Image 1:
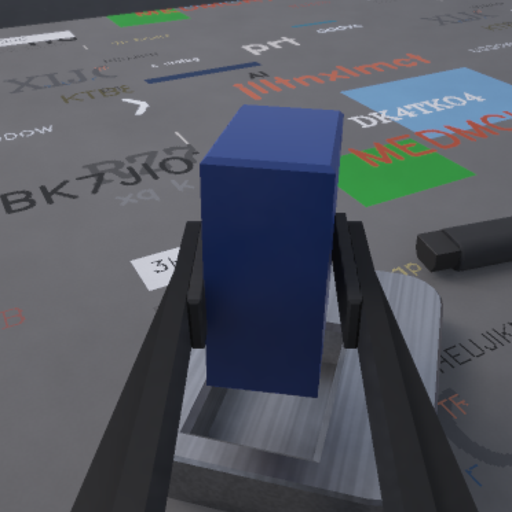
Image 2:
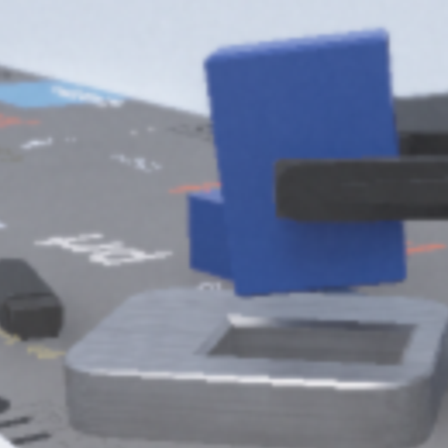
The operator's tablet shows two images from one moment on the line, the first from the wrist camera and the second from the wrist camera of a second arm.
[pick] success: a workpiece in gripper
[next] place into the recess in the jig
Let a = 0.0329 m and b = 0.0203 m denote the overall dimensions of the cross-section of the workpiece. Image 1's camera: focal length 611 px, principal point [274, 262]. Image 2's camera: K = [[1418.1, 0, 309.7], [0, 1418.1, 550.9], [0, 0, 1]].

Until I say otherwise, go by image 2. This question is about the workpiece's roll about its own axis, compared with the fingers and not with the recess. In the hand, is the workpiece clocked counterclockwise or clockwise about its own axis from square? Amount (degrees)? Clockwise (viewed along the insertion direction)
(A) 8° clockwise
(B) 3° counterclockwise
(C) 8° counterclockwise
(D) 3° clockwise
A
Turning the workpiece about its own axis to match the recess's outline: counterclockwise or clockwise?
Clockwise
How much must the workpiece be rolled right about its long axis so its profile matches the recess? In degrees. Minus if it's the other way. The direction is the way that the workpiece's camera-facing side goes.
-7
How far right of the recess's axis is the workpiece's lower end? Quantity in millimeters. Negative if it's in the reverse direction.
3
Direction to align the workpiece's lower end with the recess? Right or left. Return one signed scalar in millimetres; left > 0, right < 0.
3
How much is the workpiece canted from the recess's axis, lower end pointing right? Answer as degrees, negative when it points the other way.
6
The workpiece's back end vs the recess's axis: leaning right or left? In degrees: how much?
6° left
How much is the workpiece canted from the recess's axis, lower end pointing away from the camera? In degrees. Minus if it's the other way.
-1
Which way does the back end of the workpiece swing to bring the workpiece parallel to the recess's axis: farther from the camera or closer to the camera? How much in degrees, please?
1° closer
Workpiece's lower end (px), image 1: [273, 342]
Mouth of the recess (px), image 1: [274, 374]
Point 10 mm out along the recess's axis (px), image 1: [274, 340]
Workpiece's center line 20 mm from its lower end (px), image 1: [276, 256]
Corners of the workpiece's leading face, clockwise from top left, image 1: [243, 298], [323, 305], [312, 397], [212, 386]
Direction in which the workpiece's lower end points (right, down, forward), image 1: [-0.03, 0.87, 0.48]
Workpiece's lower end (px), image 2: [324, 279]
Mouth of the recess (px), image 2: [309, 339]
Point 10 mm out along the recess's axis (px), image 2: [309, 290]
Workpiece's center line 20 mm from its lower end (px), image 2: [312, 175]
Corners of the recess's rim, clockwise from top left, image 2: [232, 317], [411, 325], [395, 362], [201, 353]
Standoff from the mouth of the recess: 12 mm
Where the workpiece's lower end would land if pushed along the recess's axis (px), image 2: [324, 339]
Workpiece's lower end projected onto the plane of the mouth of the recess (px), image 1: [273, 384]
